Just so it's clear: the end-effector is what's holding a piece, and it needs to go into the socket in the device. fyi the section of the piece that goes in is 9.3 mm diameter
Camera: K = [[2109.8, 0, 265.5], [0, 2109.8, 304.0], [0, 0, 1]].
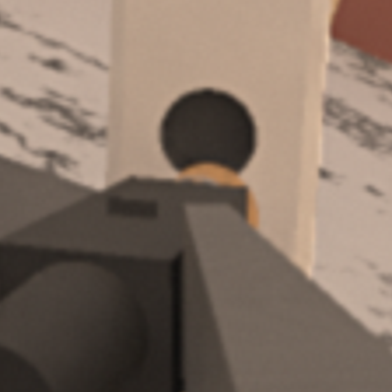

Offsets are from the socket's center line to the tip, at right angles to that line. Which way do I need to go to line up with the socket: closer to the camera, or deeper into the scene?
Closer to the camera.
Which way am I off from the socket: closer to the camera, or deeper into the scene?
Deeper into the scene.
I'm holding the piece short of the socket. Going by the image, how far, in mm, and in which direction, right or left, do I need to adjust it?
2.4 mm, left
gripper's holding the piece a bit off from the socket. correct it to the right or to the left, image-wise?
to the left
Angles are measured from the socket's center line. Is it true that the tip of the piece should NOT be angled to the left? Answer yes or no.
no
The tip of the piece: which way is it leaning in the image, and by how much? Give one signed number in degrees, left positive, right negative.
-13.1°
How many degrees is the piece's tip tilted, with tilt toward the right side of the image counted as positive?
13.1°
